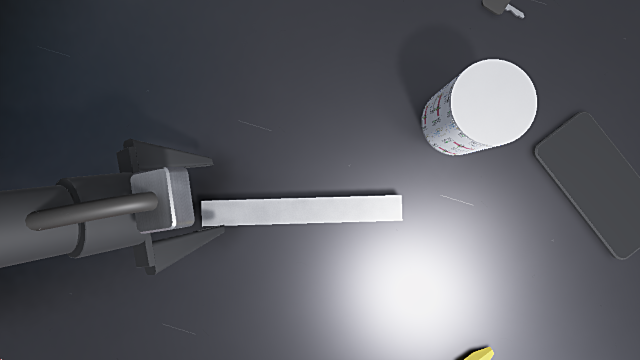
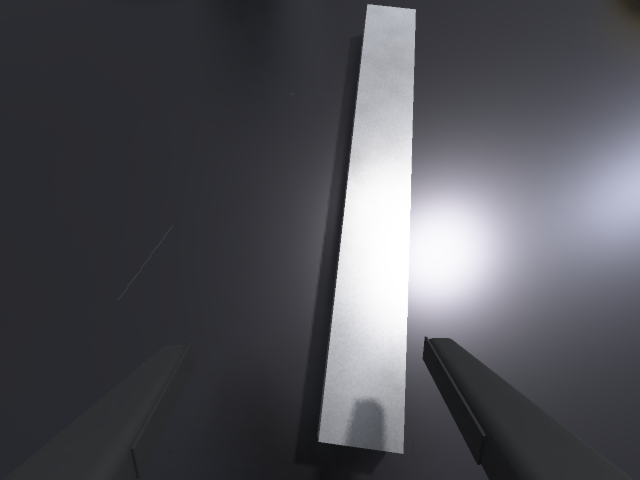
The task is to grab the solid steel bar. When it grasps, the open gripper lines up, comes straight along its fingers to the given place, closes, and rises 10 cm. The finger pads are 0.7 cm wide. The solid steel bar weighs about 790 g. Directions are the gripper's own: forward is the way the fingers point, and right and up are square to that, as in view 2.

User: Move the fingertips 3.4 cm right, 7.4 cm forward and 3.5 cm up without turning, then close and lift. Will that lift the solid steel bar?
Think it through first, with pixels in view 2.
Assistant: Open fingertips: (315, 179) and (451, 177)
Their height above the table: 1.4 cm
Way in: clear.
The fingers overlap it by 0.8 cm from their tips.
Width at the pads: 2.7 cm
Once gripped, the pads press on it about 10° from head-on.
Weight: about 790 g
Center of mass: (376, 178)
The pads can hold that.
Answer: Yes

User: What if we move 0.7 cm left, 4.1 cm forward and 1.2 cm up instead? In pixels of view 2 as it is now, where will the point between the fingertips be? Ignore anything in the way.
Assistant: (290, 255)

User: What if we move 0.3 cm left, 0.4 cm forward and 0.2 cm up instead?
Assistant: (297, 334)

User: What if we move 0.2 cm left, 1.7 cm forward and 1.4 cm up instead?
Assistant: (299, 276)
